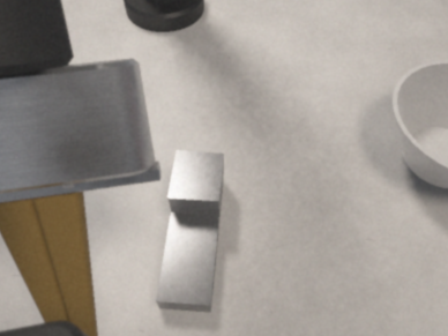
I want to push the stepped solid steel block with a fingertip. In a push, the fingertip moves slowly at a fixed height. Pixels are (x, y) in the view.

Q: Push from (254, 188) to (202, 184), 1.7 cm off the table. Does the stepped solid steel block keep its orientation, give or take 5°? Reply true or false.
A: false
